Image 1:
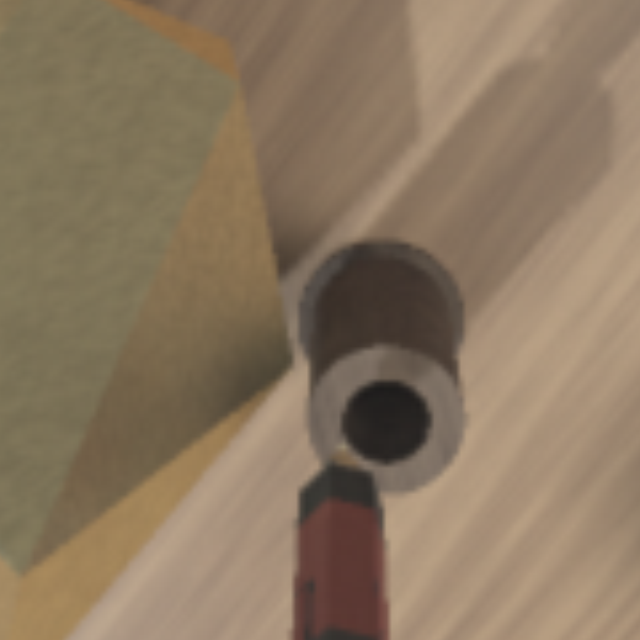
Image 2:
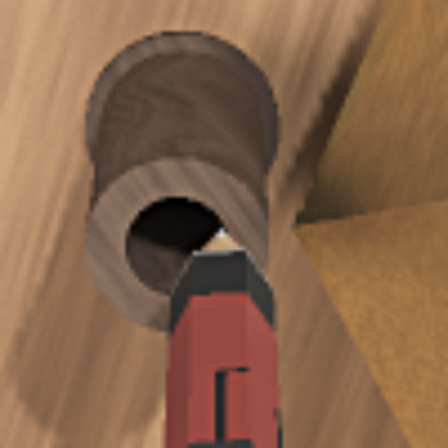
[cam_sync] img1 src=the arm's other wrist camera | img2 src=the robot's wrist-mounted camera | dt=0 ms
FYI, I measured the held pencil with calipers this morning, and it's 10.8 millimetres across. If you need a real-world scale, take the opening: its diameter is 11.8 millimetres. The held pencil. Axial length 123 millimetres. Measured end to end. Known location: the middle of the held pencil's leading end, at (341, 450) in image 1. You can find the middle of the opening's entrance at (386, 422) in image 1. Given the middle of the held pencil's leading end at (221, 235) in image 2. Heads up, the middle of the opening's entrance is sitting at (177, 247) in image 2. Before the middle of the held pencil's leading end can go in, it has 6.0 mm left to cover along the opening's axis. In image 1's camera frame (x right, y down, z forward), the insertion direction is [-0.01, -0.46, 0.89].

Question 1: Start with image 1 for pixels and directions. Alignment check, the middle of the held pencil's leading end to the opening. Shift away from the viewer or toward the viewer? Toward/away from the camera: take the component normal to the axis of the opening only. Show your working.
Image 1: leading end at (341, 450), opening at (386, 422)
Image 2: leading end at (221, 235), opening at (177, 247)
Let g be the gap along the axis, d the offset away from image 1's camera, and s the offset to the right in image 1
s ≈ -5.9 mm
In image 1 it looks 3.3 mm out along the axis: 0.34 g + 0.94 d + 0.03 s = 3.3
In image 2 it looks -1.5 mm out along the axis: 0.34 g - 0.86 d + 0.37 s = -1.5
Solving: g = 5.9 mm, d = 1.6 mm
=> Toward
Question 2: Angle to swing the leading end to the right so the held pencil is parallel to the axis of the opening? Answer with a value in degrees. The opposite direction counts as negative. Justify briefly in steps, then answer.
Leading end at (341, 450)
50 mm back along its center line: (341, 611)
If it were straight, that would be at (341, 611)
The difference has a component of 0.0 px to the left
At about 9.22 px/mm, that's 0.0 / 9.22 = 0.0 mm
Its back end leans asin(0.0 / 50) = 0° that way
=> 0
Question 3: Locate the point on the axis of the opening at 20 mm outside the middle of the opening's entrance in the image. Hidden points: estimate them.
(389, 477)
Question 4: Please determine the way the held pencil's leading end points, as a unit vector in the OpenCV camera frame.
[-0.01, -0.46, 0.89]
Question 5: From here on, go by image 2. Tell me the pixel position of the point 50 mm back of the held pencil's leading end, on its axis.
(222, 421)
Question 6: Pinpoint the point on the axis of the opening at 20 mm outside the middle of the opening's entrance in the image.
(174, 312)
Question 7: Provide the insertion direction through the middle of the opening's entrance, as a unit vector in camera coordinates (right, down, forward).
[-0.01, -0.46, 0.89]
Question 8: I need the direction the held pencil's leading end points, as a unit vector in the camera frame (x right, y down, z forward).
[-0.01, -0.46, 0.89]
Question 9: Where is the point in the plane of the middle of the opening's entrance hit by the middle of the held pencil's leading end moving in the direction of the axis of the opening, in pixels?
(221, 217)
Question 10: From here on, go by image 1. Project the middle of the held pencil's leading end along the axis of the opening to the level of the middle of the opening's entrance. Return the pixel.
(341, 434)
